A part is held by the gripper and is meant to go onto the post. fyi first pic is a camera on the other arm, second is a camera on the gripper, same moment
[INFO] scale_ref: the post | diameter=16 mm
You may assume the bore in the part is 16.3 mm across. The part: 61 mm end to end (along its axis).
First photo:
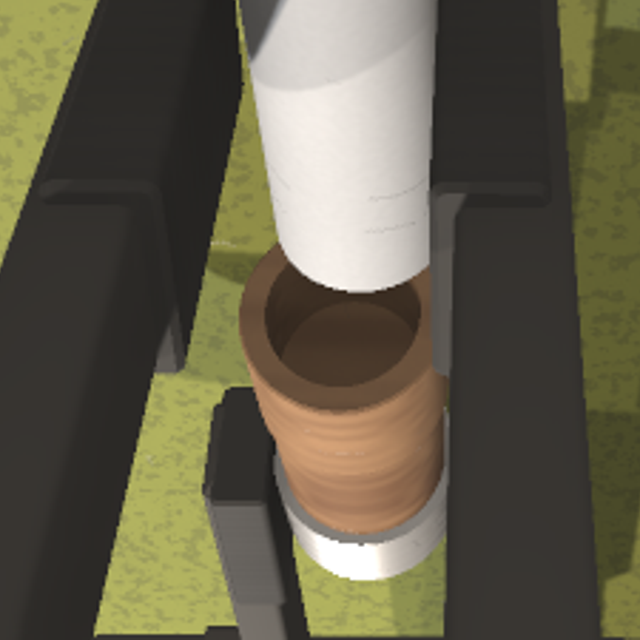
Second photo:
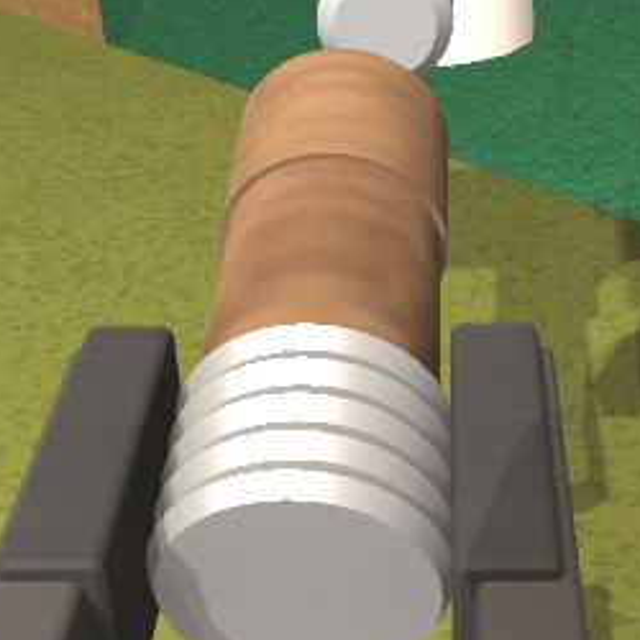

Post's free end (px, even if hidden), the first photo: (364, 227)
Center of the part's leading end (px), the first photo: (342, 311)
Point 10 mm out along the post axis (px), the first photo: (370, 284)
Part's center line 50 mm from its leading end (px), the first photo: (367, 468)
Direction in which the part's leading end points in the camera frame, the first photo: [0.00, -0.59, -0.81]
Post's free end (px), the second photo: (384, 28)
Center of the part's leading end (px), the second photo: (344, 139)
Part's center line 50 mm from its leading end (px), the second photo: (309, 489)
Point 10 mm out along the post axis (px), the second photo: (381, 63)
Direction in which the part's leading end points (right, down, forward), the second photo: [0.02, -0.68, 0.73]
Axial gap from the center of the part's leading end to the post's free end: 21.2 mm
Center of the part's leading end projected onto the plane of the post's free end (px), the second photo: (354, 58)
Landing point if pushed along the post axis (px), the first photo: (328, 194)
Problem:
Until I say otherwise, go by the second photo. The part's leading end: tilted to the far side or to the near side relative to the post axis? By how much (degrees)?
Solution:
Near side, 7 deg
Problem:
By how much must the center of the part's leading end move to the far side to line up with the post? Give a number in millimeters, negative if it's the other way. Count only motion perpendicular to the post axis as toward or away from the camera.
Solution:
-4.1
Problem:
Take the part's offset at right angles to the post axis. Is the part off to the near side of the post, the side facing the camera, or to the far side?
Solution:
far
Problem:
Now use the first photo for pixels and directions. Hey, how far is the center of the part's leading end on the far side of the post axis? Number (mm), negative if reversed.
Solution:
4.1
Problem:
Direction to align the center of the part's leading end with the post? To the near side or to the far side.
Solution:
Near side
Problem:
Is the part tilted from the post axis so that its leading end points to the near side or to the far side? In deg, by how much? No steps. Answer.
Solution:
Near side, 7 deg
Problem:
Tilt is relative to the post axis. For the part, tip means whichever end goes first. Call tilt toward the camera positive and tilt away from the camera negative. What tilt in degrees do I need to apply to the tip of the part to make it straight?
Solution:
-7°
